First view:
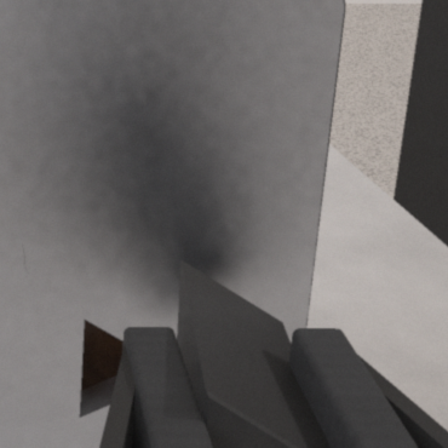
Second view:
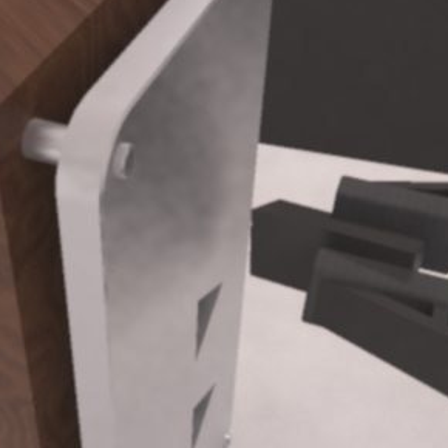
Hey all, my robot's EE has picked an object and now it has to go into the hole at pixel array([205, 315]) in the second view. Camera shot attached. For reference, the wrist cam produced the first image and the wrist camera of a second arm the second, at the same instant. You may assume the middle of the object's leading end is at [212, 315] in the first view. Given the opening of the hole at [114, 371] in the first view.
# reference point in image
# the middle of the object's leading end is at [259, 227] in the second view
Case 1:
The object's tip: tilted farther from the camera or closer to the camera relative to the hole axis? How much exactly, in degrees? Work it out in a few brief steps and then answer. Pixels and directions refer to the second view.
If it were straight, the object would be seen about 80° from end-on
It's seen about 74° from end-on
Its tail end leans 80 - 74 = 6° closer to the camera, so its tip points farther from the camera
So: Farther, 6°

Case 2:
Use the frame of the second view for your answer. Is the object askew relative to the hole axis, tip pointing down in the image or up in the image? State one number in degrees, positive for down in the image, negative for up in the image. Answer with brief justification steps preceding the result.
Tip at [259, 227]
20 mm back along its center line: [359, 255]
If it were straight, that would be at [361, 253]
The difference has a component of 3.2 px down in the image
At about 5.32 px/mm, that's 3.2 / 5.32 = 0.6 mm
Its tail end leans asin(0.6 / 20) = 2° that way, so its tip points up in the image
So: -2

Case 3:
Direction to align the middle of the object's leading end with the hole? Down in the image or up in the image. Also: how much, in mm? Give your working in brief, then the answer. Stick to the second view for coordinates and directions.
Tip at [259, 227], hole at [205, 315]
Gap along the axis ≈ 5.9 mm
Pushed straight in, it lands at [230, 219]
Its miss has a component of 98.8 px up in the image
Scale that way ≈ 5.02 px/mm
Offset = 98.8 / 5.02 = 19.7 mm
So: Down, 19.7 mm

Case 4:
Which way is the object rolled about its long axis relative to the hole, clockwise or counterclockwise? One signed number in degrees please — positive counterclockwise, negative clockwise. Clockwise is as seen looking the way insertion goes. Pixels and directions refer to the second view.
1
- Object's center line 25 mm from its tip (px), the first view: [239, 432]
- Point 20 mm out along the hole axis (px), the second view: [303, 344]
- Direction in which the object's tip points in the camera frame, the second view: [-0.87, -0.27, 0.41]
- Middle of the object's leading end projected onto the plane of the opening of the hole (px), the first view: [204, 292]

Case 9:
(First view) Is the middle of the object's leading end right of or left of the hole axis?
Right

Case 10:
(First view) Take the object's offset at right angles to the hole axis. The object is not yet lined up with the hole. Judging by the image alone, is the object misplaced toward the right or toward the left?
Toward the right
